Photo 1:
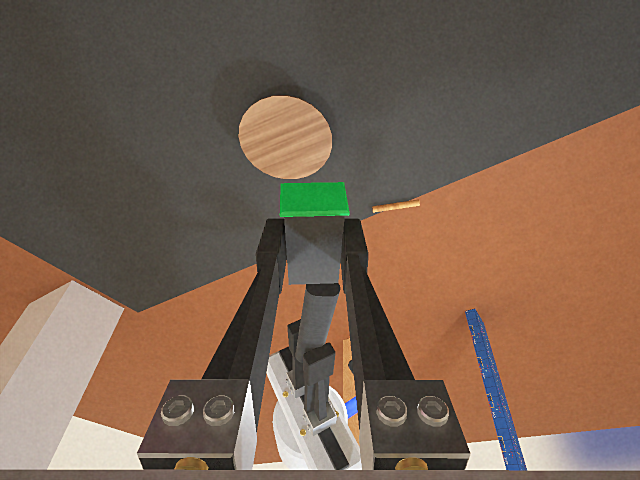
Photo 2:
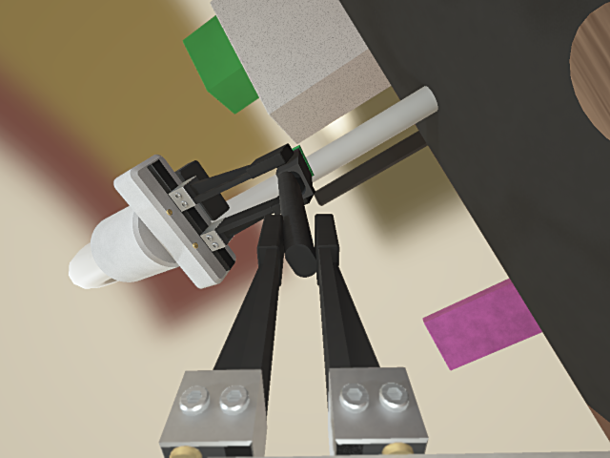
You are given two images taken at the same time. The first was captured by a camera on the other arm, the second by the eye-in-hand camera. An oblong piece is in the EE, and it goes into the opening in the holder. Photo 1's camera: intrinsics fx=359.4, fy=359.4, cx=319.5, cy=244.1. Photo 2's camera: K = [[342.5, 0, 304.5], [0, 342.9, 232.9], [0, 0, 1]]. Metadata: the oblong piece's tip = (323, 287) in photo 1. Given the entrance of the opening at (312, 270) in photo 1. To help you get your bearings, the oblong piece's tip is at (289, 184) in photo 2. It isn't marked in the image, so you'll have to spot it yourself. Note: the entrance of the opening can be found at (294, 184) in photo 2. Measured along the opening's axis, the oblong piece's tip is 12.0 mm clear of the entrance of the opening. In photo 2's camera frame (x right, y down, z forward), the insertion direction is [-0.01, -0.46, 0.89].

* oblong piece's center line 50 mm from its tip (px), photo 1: (313, 333)
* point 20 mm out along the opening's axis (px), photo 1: (312, 295)
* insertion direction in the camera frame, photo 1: [0.02, -0.69, -0.72]
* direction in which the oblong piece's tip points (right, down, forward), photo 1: [0.11, -0.65, -0.75]
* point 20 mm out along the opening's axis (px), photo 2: (294, 195)
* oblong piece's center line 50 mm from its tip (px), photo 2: (295, 223)
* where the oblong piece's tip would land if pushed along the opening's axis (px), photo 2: (289, 178)
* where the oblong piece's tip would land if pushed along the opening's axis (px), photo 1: (323, 271)
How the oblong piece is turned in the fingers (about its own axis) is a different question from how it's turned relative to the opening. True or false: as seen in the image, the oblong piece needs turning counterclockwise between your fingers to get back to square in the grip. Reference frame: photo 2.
False
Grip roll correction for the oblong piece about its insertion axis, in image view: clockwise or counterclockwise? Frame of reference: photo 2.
clockwise
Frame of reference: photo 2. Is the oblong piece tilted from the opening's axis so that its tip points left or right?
left
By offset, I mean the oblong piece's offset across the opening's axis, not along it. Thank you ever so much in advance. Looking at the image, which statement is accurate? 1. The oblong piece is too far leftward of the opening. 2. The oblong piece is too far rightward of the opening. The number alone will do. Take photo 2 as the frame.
1
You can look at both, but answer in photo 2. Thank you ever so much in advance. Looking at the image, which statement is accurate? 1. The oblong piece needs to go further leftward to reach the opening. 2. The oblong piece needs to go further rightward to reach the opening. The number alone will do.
2
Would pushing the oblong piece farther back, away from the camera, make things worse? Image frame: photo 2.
No
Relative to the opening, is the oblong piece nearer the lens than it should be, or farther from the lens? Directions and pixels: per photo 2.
Nearer
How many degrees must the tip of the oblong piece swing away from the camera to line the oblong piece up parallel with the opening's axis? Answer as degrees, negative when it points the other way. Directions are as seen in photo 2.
3
